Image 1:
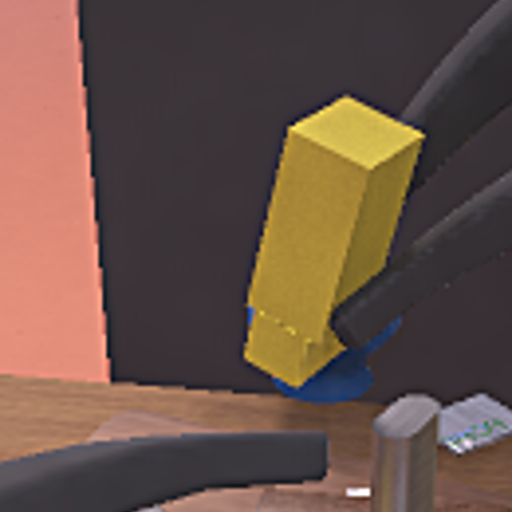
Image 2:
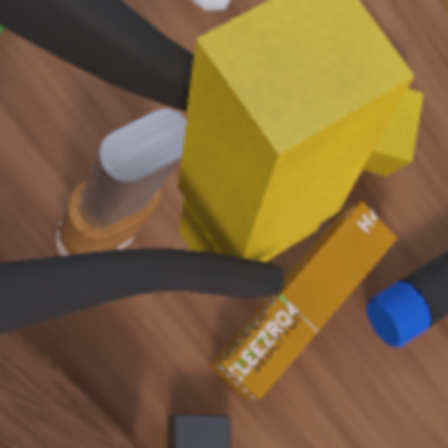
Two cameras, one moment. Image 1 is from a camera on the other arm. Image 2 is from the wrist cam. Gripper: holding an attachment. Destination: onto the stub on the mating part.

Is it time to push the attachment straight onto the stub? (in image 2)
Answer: Not yet. Swing the attachment's top 8° to the right and 12° toward the bottom of the picture, pivoting on its leading end. Shift the attachment 17 mm to the left and 17 mm toward the top of the picture. Then push it straight on.
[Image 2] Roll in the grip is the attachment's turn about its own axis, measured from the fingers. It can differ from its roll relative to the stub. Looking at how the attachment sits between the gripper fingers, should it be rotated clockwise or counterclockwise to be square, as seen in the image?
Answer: Clockwise
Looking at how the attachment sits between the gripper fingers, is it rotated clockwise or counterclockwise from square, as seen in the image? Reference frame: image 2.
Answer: Counterclockwise
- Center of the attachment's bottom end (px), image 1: (297, 351)
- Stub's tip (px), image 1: (406, 416)
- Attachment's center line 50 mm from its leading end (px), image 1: (354, 144)
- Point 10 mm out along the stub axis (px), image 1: (408, 375)
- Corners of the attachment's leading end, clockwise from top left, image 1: (241, 358), (299, 315), (351, 344), (295, 389)
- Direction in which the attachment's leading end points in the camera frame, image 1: [-0.21, 0.75, 0.63]
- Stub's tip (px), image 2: (146, 145)
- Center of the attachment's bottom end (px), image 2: (248, 229)
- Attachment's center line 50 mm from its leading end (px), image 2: (302, 70)
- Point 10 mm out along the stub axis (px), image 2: (155, 129)
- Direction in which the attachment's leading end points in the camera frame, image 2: [-0.14, 0.19, 0.97]
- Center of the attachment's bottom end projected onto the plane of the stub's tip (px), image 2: (232, 240)
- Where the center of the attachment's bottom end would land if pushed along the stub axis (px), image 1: (297, 397)
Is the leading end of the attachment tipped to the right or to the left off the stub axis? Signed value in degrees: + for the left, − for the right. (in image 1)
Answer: +13
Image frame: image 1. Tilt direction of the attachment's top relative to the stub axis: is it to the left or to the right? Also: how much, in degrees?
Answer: Right, 13°
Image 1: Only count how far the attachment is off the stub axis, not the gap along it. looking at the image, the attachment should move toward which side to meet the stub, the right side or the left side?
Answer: the right side
